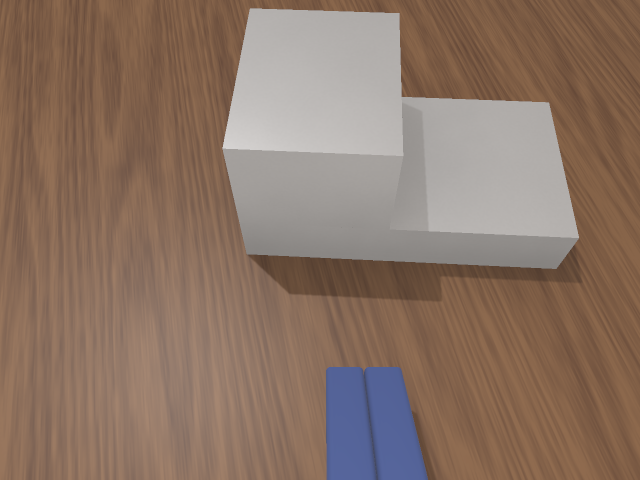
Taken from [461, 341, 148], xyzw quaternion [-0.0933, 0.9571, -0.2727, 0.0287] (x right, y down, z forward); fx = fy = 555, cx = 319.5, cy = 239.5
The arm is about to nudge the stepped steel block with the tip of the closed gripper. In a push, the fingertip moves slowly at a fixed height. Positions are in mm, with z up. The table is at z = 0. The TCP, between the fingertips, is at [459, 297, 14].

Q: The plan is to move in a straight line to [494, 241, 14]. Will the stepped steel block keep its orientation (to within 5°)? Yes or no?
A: No
